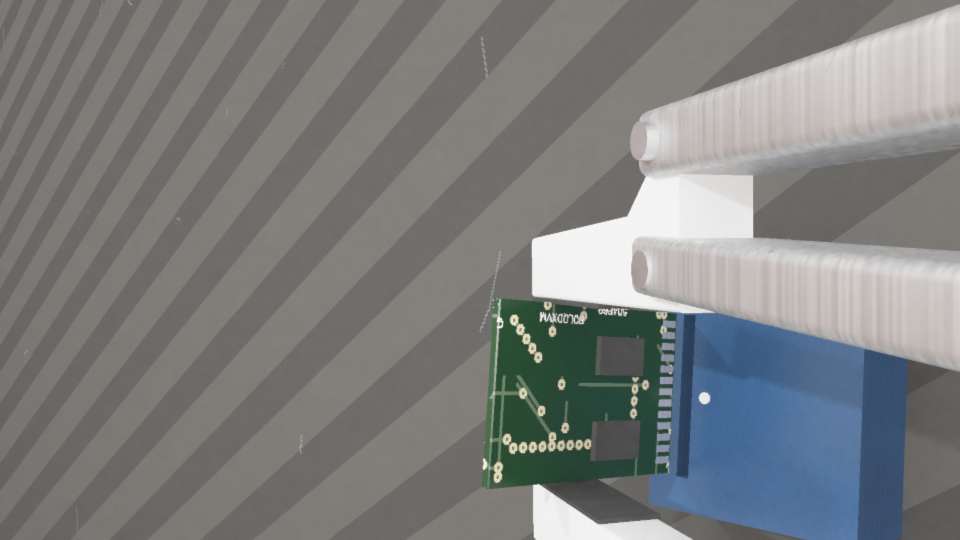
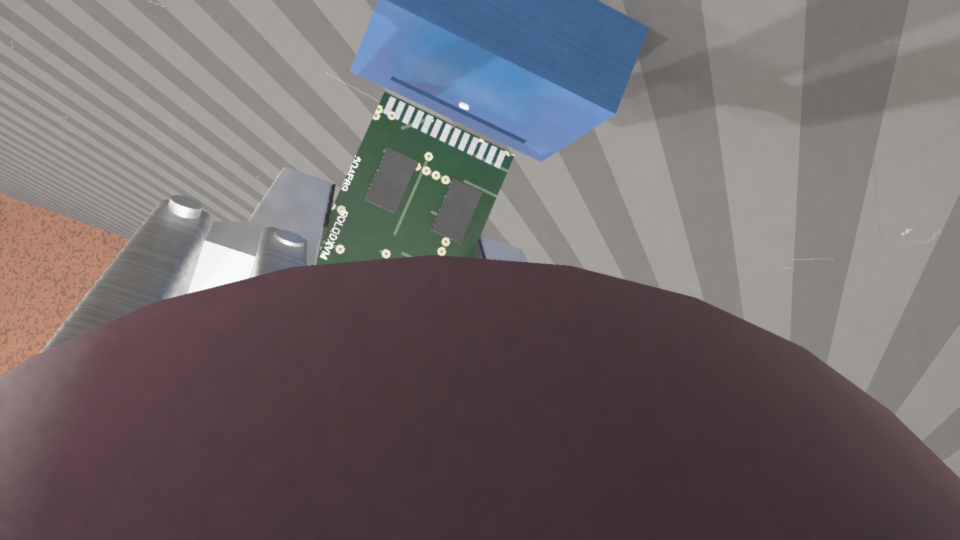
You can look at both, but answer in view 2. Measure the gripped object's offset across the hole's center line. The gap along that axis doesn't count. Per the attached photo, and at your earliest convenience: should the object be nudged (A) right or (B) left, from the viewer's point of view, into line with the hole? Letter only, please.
A
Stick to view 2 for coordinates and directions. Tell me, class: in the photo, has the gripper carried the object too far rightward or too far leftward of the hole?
It has carried it too far leftward.
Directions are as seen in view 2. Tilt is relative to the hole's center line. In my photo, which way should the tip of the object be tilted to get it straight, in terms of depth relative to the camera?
Away from the camera
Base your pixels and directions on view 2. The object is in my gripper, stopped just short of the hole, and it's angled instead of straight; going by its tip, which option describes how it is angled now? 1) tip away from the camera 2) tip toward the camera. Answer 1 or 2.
2
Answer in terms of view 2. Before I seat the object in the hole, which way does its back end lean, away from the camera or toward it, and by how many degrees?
Away from the camera, by 3 degrees.
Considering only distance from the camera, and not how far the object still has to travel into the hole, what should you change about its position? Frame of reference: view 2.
Move it closer to the camera
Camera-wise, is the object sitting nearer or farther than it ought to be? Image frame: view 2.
farther
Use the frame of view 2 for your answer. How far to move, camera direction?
1.5 mm toward the camera.
